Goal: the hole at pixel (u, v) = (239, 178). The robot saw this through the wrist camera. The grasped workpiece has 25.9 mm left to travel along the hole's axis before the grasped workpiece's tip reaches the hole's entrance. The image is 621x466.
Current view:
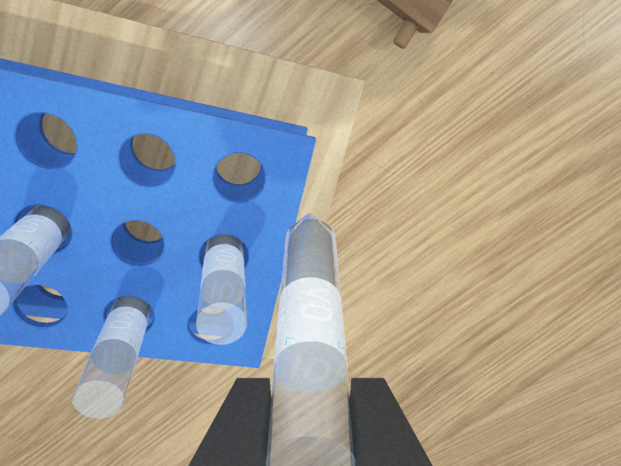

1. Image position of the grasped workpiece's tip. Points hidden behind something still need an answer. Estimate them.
(310, 218)
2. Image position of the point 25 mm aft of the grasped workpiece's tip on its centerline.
(310, 267)
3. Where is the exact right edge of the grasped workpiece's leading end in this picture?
(316, 217)
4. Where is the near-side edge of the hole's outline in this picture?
(232, 154)
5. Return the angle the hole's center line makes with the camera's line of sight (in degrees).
16
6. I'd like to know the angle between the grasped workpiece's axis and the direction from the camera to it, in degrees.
30
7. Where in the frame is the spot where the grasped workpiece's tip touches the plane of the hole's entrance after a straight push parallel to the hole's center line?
(298, 191)
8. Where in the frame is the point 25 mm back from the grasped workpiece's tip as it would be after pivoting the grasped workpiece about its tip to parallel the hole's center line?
(326, 254)
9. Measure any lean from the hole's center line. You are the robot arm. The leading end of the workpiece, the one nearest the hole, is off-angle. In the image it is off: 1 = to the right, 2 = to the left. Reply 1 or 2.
1
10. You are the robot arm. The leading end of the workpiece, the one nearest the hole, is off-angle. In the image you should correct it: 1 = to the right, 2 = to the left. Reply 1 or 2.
2
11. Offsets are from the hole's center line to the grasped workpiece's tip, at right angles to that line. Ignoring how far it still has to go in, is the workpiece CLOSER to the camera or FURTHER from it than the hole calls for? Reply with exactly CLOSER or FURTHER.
FURTHER
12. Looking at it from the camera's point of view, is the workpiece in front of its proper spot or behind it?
behind
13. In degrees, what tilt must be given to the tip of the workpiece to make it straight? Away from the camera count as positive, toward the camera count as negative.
+6°
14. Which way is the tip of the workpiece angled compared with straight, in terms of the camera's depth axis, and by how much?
Toward the camera, 6°
